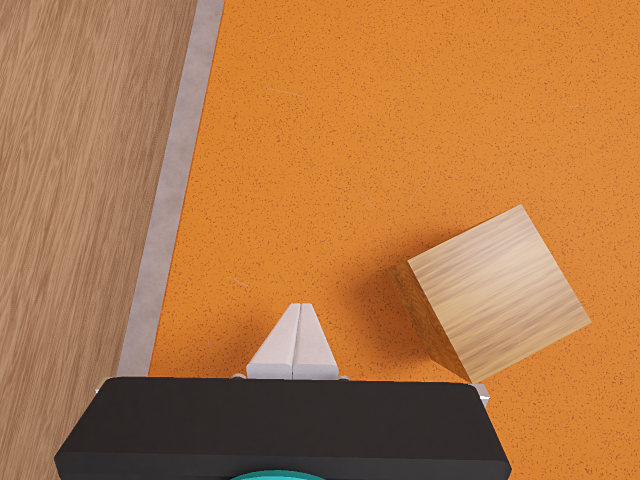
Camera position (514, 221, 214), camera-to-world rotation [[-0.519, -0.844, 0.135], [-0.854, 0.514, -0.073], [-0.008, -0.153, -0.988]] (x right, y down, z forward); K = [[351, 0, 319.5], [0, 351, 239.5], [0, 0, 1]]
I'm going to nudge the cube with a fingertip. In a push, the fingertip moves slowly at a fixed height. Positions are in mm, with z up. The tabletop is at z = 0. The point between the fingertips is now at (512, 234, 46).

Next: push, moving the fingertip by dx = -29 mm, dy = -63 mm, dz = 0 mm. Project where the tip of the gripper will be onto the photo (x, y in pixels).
(447, 295)

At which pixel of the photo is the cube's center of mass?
(470, 291)

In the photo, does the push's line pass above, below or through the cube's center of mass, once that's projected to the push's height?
Through it

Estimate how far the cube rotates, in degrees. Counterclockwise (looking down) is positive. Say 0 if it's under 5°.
0

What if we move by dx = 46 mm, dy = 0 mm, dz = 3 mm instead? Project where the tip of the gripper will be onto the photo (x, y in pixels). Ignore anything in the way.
(252, 231)

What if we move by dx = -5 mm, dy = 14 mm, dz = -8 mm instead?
(283, 337)

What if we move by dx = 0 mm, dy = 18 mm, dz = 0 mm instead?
(268, 334)

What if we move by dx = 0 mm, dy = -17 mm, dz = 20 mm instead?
(334, 294)

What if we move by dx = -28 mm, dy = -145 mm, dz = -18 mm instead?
(558, 214)

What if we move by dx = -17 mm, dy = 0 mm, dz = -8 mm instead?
(320, 343)

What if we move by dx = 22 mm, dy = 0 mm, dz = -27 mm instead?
(284, 276)
